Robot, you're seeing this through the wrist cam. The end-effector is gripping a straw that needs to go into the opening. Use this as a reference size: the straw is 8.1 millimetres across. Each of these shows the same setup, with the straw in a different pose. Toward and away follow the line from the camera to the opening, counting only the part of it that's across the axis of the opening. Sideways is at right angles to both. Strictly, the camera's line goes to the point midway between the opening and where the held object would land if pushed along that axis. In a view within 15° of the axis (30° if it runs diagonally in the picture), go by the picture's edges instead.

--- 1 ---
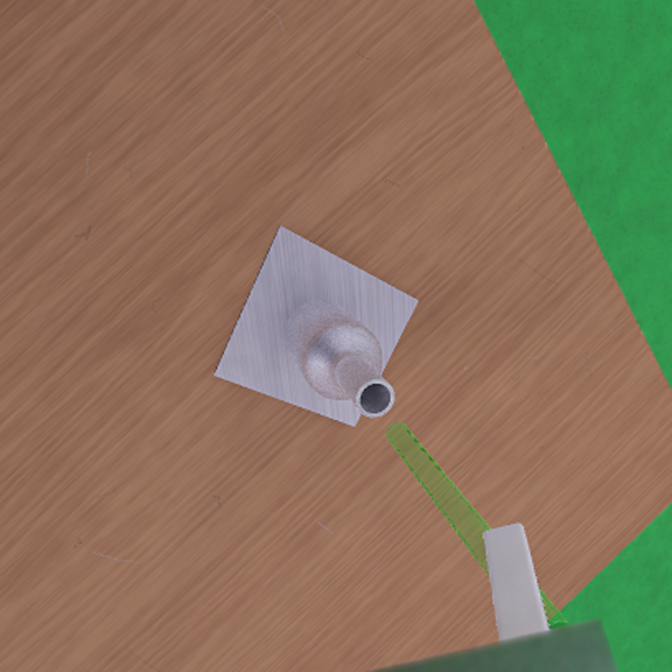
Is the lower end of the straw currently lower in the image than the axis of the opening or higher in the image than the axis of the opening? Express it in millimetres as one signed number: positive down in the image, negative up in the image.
+7.9
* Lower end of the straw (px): [396, 431]
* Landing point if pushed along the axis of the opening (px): [383, 417]
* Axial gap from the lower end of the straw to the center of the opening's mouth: 13.8 mm

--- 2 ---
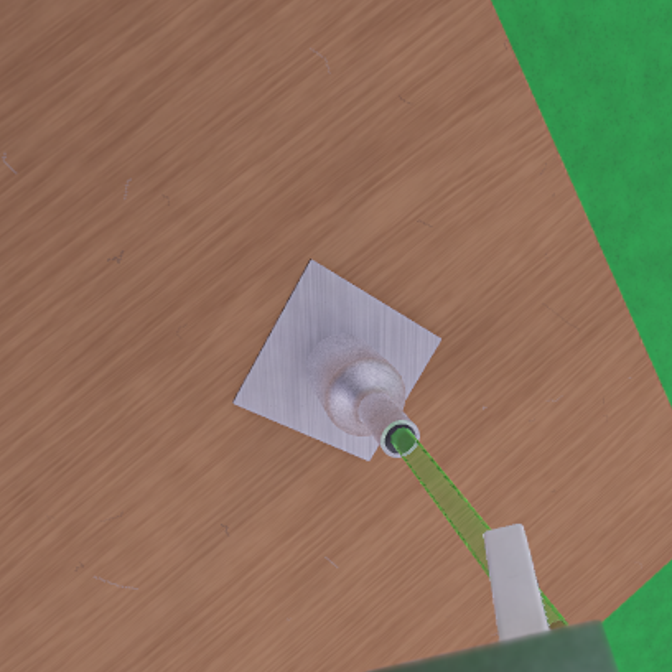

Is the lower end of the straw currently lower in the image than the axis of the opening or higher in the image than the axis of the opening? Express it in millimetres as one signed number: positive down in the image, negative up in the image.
-0.8
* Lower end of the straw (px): [401, 437]
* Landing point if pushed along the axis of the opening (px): [400, 436]
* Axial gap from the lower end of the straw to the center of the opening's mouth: 0.9 mm

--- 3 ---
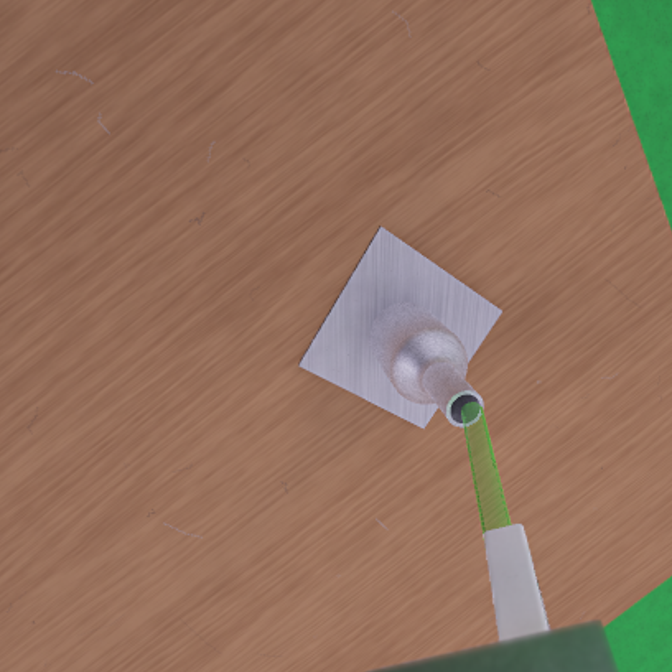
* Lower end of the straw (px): [472, 411]
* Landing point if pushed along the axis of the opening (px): [468, 407]
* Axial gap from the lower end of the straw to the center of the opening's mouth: 3.7 mm

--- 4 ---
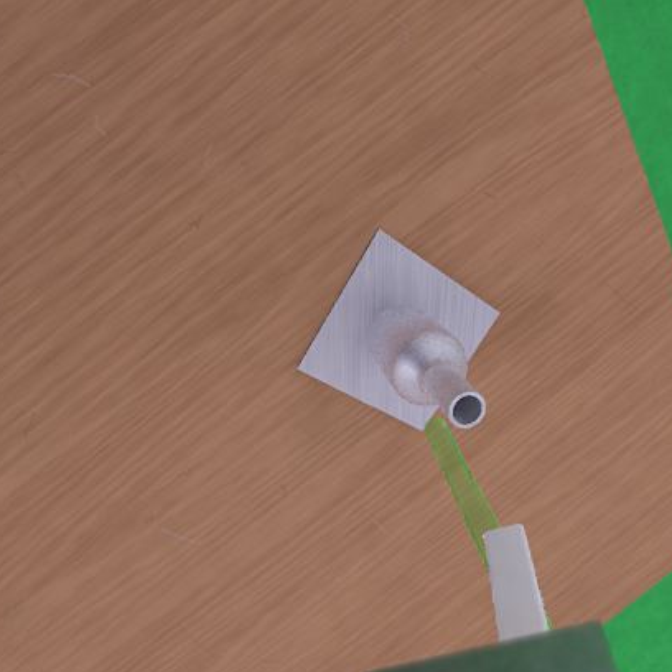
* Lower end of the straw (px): [434, 426]
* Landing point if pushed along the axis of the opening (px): [433, 425]
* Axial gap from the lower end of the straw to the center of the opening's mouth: 1.5 mm

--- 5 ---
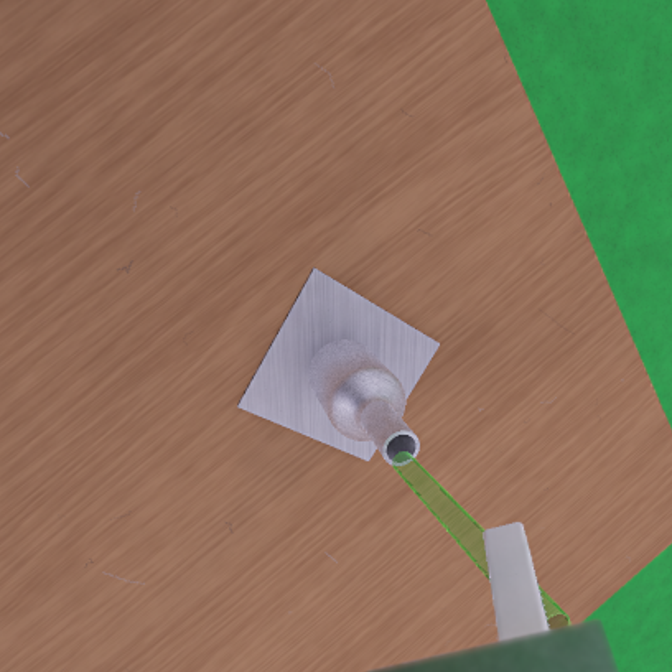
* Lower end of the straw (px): [402, 461]
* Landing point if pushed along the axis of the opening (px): [395, 452]
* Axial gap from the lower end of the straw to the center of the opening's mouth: 8.1 mm

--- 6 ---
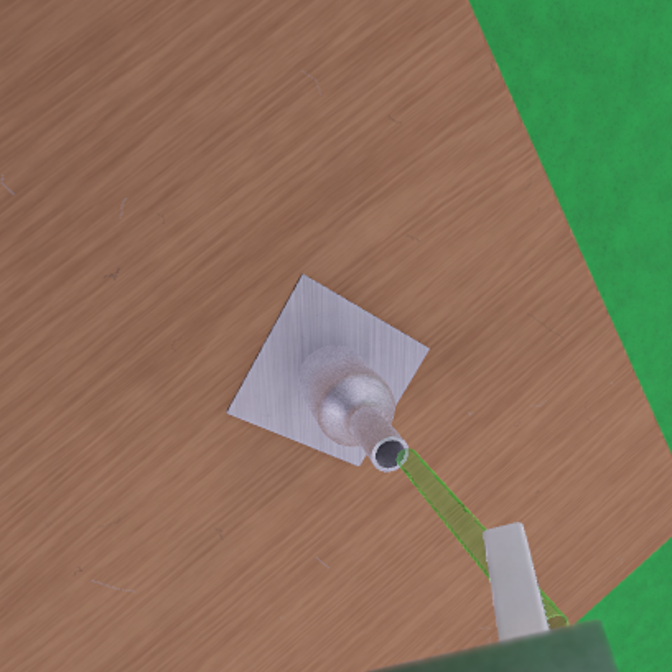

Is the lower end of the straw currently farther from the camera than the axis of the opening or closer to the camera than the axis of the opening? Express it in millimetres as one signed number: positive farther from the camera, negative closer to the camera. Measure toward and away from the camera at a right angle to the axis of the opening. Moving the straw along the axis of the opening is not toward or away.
-0.1
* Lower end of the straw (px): [406, 458]
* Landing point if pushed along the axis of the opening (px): [398, 447]
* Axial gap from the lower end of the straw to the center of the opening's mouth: 9.2 mm

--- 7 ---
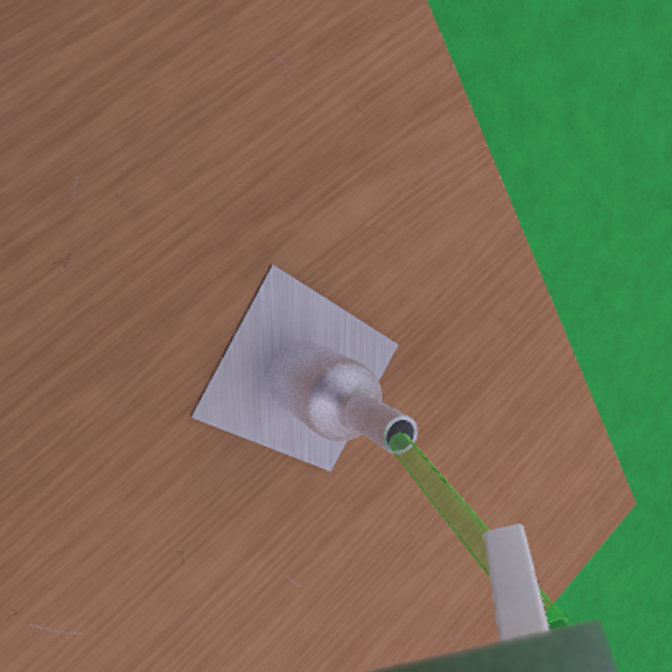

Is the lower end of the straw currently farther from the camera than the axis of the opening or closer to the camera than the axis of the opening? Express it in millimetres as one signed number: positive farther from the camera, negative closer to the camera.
-0.8
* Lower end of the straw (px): [399, 443]
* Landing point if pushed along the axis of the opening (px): [395, 440]
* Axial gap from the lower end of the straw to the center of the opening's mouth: 2.8 mm

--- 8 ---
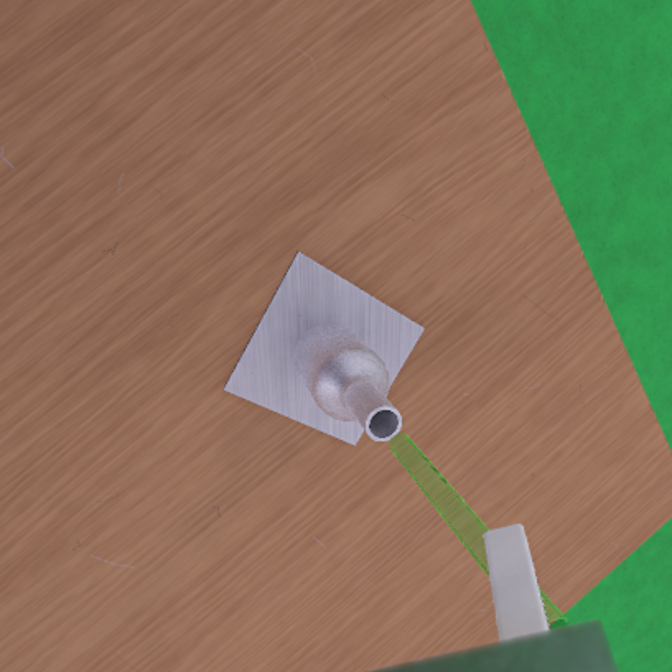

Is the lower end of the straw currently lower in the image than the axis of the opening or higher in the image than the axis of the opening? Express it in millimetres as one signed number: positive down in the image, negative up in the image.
0.0
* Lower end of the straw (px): [399, 443]
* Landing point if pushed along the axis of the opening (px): [383, 424]
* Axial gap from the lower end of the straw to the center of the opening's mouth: 17.7 mm
